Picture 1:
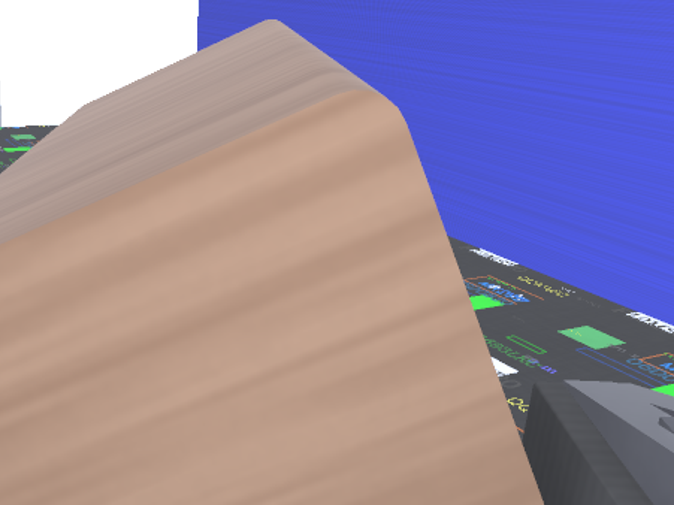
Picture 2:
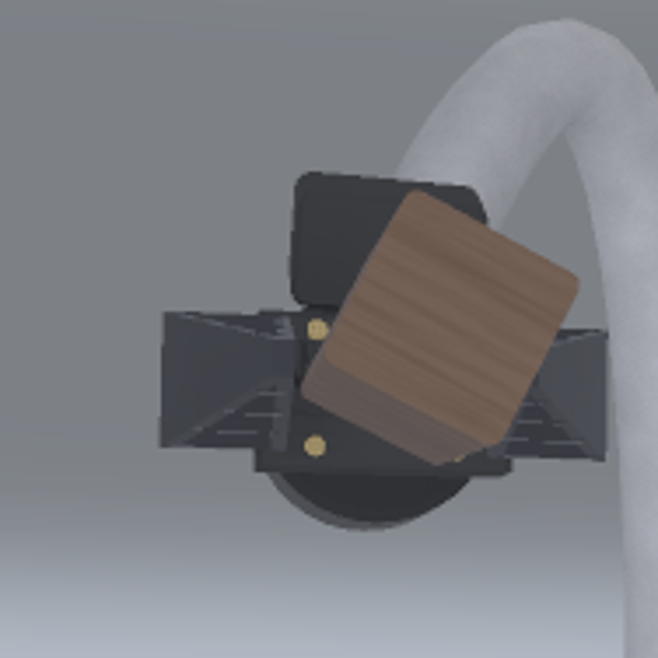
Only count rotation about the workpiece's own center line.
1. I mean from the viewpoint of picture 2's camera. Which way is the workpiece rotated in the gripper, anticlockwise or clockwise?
clockwise

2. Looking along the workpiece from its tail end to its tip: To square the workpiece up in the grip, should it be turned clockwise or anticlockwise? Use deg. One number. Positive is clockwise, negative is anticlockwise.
26

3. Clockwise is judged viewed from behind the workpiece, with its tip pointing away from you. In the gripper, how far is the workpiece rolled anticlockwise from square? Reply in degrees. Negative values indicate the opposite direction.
26

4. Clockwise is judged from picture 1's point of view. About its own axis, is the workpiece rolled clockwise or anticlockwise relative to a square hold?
anticlockwise

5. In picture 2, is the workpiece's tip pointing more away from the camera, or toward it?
toward
